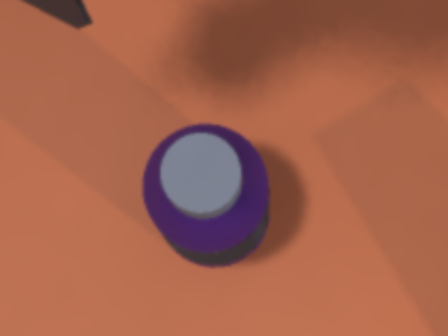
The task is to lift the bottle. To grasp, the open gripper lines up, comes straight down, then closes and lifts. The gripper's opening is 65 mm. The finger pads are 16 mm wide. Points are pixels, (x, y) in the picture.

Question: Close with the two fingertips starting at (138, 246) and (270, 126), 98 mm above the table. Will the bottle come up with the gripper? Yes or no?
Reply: Yes
